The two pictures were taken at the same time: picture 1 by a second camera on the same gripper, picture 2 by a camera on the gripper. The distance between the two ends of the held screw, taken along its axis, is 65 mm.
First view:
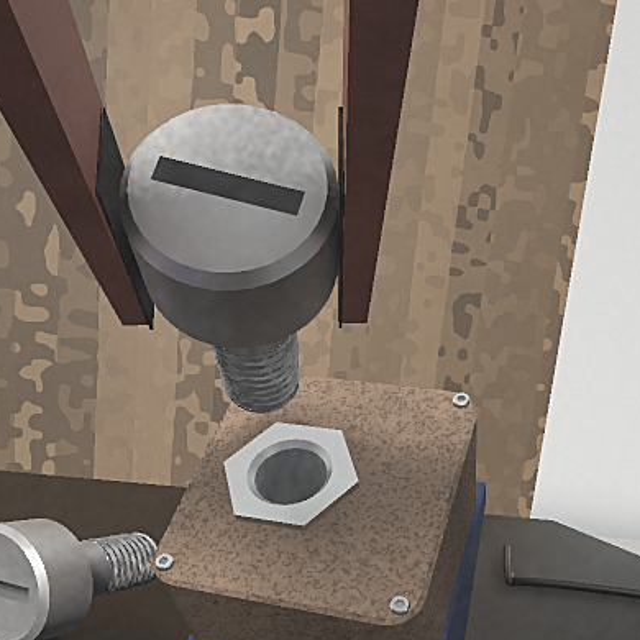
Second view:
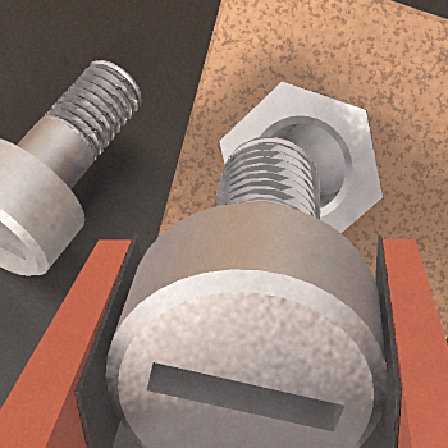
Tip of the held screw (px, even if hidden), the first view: (261,379)
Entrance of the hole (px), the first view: (289,471)
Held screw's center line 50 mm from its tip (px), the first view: (238,246)
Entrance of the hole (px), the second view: (300,169)
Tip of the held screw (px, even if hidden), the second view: (270,180)
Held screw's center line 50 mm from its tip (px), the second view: (254,329)
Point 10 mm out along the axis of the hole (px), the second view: (293,173)
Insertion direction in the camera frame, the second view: [0.14, -0.25, 0.96]
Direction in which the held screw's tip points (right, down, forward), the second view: [0.00, -0.56, 0.83]
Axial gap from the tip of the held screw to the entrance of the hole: 33.5 mm
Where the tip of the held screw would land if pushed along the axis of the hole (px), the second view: (298,164)
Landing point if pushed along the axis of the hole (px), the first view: (287,468)
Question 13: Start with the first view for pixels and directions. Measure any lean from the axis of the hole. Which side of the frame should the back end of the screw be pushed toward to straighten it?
Left
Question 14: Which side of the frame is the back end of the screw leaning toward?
Right
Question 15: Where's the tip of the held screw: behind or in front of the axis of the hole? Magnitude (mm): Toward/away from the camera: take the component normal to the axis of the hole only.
Behind, 1.2 mm
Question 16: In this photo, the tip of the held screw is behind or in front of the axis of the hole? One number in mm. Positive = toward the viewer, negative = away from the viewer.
-1.2
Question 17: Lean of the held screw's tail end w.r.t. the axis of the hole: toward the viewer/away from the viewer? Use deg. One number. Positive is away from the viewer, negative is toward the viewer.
-21
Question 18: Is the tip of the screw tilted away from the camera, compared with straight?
Yes
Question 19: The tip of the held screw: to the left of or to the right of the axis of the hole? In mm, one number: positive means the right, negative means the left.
-0.4
